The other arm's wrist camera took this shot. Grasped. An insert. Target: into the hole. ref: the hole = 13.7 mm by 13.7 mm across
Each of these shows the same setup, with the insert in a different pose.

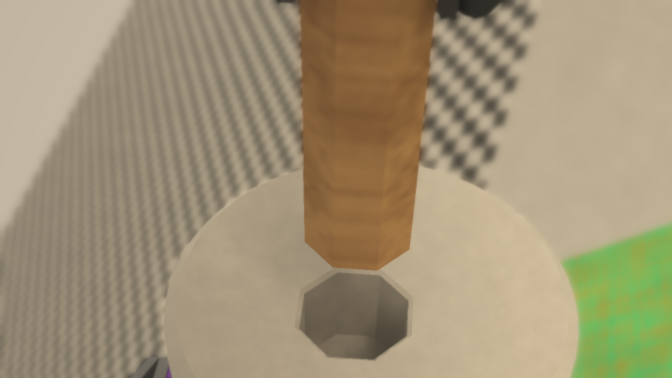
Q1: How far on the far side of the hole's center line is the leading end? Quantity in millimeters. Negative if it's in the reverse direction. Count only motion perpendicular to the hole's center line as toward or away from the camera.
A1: 0.0
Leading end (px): [358, 229]
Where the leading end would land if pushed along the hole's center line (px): [355, 311]

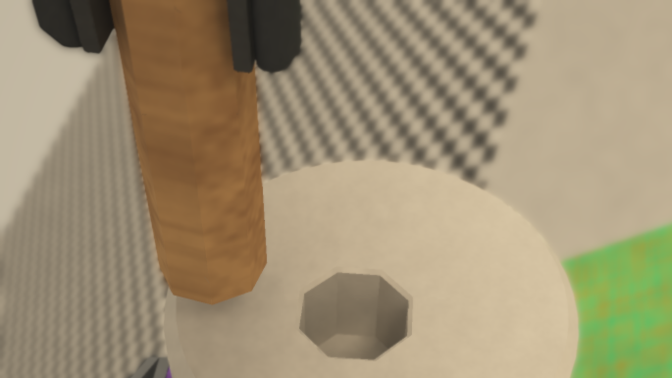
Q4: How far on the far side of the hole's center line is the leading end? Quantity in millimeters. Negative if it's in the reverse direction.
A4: 3.5
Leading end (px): [213, 265]
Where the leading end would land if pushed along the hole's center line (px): [218, 298]

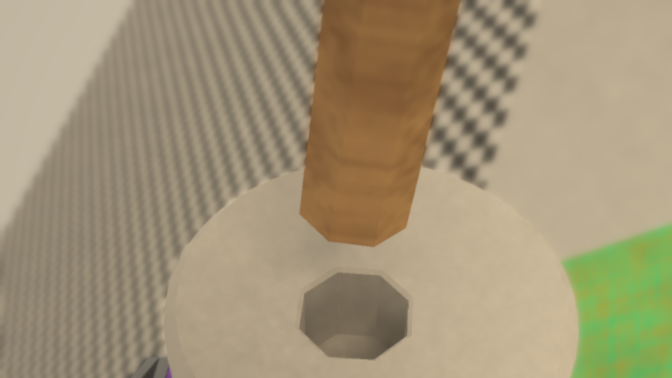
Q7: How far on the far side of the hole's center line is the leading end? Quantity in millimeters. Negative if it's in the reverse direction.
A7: 0.4
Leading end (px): [354, 205]
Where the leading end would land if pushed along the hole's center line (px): [350, 309]

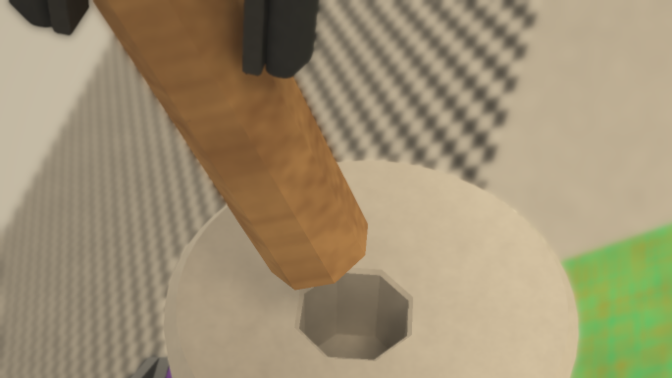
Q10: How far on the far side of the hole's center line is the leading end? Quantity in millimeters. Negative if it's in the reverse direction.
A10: 1.3
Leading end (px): [319, 247]
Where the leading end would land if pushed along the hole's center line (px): [320, 303]
